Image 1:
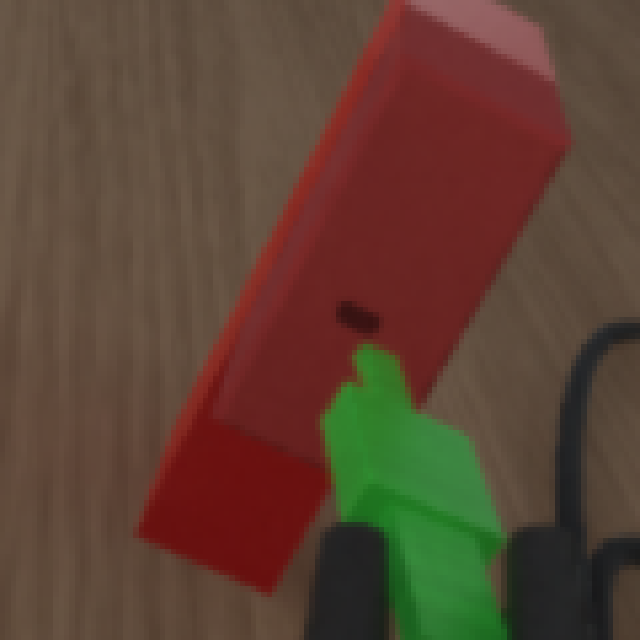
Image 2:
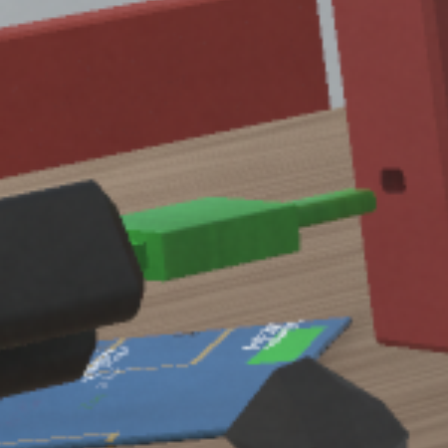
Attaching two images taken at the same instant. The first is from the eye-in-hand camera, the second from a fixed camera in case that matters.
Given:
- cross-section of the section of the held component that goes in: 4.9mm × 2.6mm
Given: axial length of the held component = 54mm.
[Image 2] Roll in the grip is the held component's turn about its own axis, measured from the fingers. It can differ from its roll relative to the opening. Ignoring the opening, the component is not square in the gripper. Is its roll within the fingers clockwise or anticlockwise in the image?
Clockwise
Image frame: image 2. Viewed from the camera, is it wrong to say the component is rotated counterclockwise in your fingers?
Yes
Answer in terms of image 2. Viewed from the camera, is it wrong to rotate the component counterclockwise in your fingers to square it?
No
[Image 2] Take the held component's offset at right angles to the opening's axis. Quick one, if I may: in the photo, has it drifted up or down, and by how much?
Down, 1.4 mm
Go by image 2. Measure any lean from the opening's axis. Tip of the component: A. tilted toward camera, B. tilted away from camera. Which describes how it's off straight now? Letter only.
B
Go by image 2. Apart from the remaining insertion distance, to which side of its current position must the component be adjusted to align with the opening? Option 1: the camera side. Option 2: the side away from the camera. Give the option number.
2
